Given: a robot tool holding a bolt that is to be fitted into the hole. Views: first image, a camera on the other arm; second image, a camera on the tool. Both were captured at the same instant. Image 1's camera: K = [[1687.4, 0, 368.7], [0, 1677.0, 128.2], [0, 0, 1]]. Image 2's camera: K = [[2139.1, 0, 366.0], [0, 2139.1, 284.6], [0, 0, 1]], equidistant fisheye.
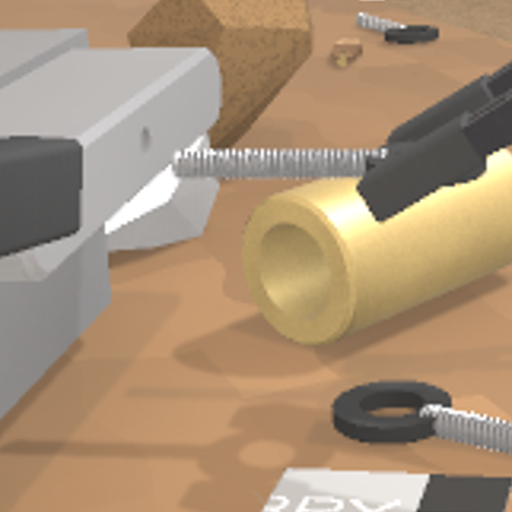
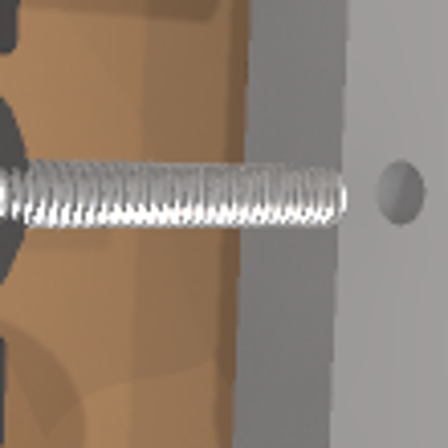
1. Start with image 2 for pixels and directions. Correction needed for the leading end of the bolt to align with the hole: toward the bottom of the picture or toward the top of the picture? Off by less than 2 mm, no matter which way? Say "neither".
neither
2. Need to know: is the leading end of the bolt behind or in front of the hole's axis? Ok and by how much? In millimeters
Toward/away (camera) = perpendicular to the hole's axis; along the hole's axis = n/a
3.7 mm behind
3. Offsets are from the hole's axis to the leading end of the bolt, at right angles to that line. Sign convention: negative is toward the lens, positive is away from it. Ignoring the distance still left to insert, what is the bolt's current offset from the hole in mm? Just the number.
3.7
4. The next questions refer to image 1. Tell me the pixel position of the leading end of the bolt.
(175, 164)
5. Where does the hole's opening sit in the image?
(145, 143)
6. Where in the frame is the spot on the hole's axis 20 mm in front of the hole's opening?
(266, 142)
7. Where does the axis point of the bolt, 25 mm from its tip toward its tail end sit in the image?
(326, 163)
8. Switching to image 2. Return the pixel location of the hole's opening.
(400, 193)
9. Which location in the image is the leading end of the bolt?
(327, 197)
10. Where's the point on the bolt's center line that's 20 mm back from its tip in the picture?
(139, 195)
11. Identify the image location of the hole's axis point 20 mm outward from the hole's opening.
(219, 190)
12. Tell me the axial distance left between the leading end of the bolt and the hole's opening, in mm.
4.6
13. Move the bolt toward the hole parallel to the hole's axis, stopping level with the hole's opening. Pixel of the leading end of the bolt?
(366, 198)
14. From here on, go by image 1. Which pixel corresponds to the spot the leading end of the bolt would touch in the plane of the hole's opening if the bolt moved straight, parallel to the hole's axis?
(148, 164)
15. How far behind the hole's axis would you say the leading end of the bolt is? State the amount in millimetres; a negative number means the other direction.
1.5
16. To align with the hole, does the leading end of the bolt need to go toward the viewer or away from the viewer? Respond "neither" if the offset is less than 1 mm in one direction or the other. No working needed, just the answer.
Toward
